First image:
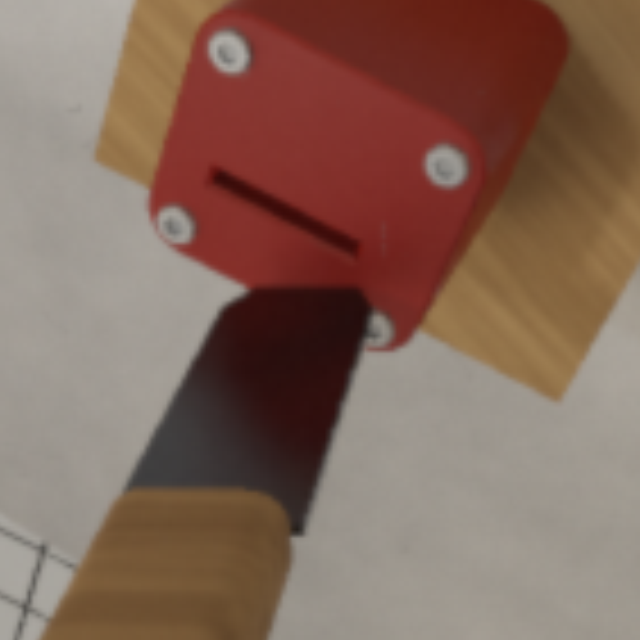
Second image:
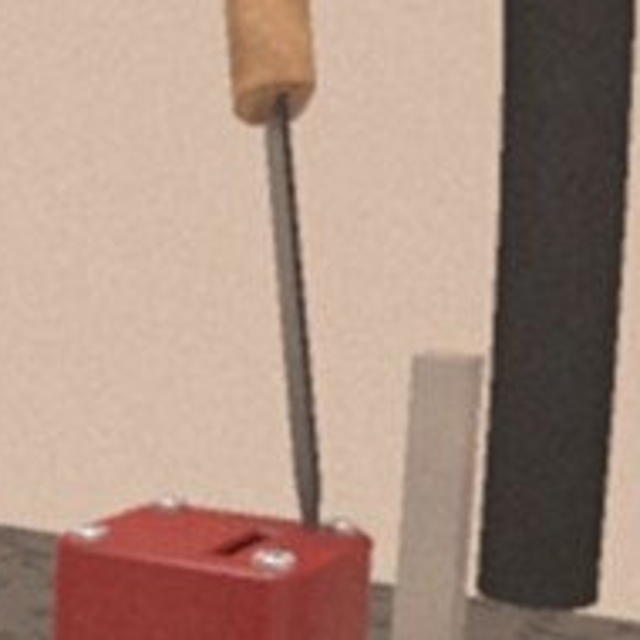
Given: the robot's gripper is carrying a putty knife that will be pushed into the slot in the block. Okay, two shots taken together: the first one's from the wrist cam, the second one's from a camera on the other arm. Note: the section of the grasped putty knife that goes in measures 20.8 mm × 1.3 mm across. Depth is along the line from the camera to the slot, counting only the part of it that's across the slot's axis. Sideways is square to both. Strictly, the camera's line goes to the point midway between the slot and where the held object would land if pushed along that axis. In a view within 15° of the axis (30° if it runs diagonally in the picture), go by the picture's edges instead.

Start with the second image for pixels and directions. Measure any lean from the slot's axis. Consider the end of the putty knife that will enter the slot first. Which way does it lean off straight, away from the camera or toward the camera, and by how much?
Toward the camera, 12°

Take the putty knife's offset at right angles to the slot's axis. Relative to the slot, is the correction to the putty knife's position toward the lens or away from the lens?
Toward the lens

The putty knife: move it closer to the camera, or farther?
Closer

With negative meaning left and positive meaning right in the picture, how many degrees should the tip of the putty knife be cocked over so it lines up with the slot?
-8°

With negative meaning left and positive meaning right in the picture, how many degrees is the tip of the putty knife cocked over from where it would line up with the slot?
8°

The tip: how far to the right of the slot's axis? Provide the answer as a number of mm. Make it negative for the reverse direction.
9.9

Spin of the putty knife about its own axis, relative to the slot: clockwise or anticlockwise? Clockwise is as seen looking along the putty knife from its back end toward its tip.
anticlockwise

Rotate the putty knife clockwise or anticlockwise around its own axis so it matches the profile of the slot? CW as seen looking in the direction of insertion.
clockwise
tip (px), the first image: (307, 288)
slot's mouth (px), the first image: (284, 215)
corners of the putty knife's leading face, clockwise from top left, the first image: (254, 286), (358, 287), (359, 291), (255, 290)
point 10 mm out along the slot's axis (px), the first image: (256, 248)
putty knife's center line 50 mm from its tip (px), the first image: (235, 458)
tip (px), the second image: (311, 530)
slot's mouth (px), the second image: (243, 541)
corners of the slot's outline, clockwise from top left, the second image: (208, 552), (260, 529), (276, 531), (226, 555)
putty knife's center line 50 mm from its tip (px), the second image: (283, 209)
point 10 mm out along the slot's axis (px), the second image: (247, 476)
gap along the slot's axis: 1.8 mm
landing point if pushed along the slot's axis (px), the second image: (310, 541)
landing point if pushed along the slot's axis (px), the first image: (311, 282)
